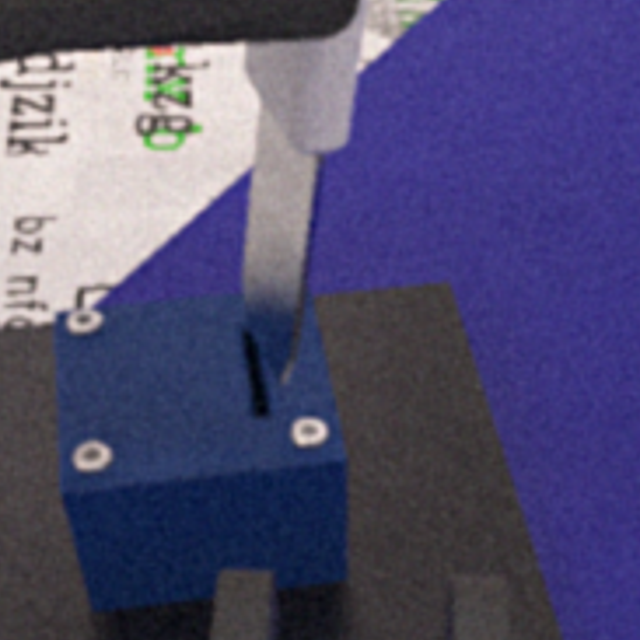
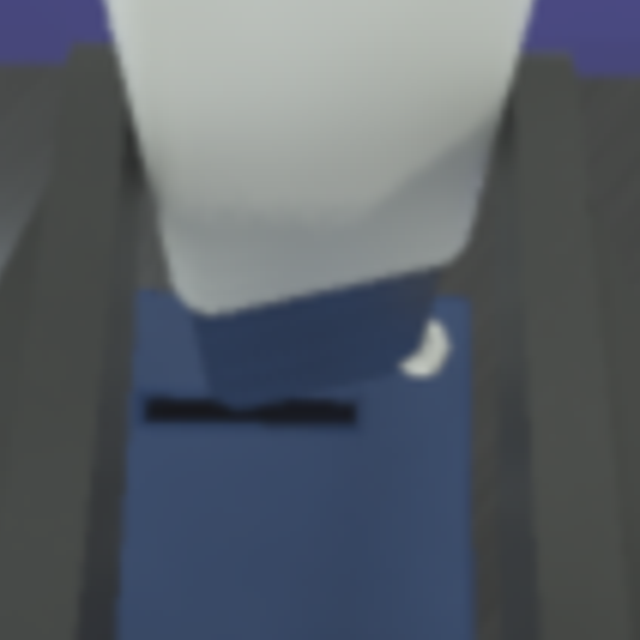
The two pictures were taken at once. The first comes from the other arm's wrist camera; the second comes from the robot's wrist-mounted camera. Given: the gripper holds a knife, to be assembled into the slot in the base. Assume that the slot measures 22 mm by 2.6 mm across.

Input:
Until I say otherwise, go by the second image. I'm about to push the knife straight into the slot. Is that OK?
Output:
Not yet. Swing the knife's top 8.3° down in the image, pivoting on its bottom. Twist it 14.0° clockwise, as seen from its top. Move the knife 6.6 mm left and 1.2 mm down in the image. Then slide it straight in.
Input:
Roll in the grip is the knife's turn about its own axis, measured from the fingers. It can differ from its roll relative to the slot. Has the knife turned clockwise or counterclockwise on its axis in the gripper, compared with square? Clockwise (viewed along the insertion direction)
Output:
Counterclockwise
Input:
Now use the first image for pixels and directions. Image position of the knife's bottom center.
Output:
(264, 355)
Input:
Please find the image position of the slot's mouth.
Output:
(255, 369)
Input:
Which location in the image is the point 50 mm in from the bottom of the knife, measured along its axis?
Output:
(298, 68)
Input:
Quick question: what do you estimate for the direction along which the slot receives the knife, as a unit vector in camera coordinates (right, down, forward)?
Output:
[-0.02, 0.60, 0.80]
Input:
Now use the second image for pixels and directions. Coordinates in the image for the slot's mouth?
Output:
(250, 410)
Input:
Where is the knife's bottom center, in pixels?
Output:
(314, 389)
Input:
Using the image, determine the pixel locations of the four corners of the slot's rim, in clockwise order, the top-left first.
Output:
(145, 395), (356, 399), (356, 425), (144, 421)
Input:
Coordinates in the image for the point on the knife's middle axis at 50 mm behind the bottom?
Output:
(318, 210)
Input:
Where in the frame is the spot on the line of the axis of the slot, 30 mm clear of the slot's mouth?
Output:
(236, 376)
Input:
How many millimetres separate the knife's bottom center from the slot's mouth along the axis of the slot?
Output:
8.8 mm
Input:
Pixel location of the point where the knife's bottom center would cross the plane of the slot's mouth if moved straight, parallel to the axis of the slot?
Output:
(314, 398)
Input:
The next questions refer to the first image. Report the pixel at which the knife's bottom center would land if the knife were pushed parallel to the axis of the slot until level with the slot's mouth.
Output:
(267, 395)
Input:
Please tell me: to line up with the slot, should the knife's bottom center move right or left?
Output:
Left
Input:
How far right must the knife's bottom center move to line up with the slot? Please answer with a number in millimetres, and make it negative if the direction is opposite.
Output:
-1.7
